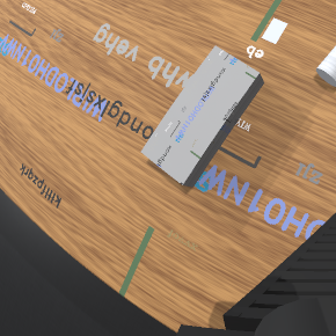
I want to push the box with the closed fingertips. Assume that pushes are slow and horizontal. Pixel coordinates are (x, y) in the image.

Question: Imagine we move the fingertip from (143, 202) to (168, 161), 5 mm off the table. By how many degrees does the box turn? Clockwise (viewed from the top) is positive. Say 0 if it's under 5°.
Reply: 0
